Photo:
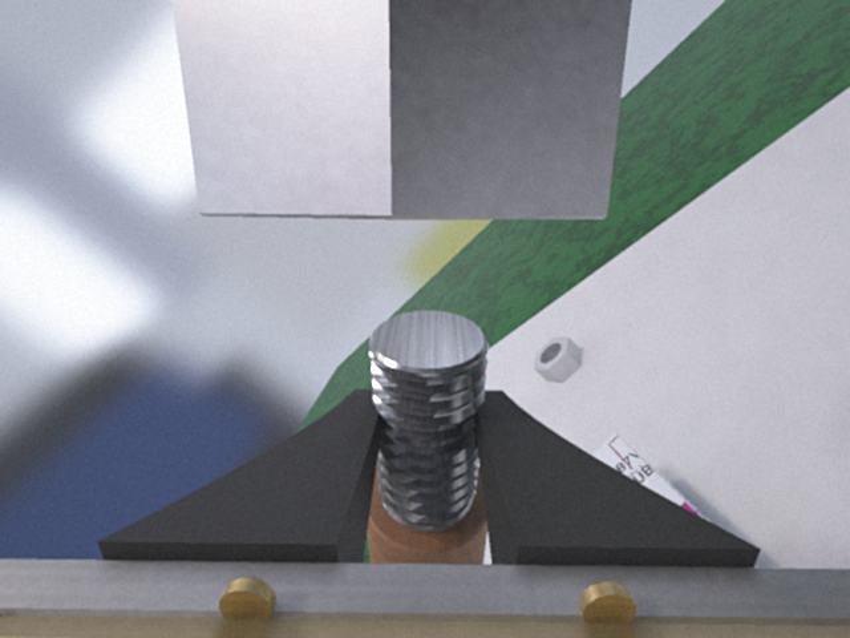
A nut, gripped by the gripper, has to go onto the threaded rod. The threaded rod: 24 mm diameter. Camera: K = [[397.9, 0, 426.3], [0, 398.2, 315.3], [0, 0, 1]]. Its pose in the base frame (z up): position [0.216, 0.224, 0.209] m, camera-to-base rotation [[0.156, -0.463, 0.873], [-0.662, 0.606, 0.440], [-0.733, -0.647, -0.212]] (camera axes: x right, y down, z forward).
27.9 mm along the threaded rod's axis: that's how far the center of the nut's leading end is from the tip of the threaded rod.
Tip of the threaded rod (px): [428, 335]
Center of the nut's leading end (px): [408, 216]
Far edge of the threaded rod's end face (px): [427, 310]
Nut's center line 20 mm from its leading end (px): [407, 27]
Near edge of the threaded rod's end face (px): [429, 368]
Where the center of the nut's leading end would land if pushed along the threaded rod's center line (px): [411, 397]
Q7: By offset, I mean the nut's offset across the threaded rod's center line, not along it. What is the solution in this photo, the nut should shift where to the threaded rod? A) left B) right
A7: B
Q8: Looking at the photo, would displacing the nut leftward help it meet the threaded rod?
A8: No
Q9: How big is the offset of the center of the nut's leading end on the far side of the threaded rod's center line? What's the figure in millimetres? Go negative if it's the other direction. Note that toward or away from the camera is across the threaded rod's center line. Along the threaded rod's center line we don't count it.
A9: -18.5
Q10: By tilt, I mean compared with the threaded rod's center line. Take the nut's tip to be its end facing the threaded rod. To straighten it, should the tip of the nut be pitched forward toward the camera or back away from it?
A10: The tip should be pitched back away from the camera.
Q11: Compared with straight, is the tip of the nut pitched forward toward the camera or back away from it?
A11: The tip is pitched forward toward the camera.
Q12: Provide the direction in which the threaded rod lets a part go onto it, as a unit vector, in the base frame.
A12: [0.00, 0.74, -0.67]
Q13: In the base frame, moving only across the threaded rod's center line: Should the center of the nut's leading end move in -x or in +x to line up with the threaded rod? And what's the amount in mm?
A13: +x, 18.7 mm
